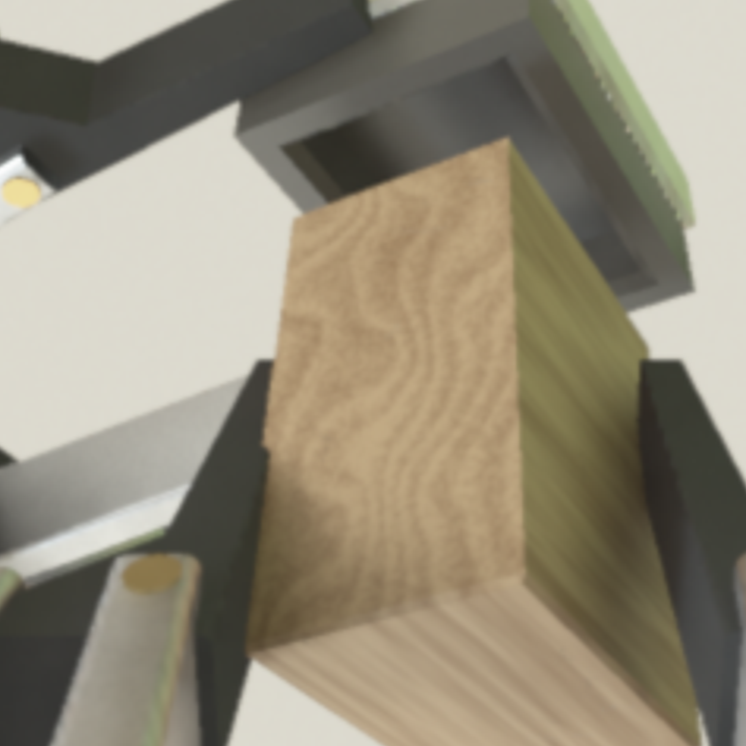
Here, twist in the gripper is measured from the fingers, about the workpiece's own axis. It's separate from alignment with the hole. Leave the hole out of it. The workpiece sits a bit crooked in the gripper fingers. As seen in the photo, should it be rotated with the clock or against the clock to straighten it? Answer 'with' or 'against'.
with
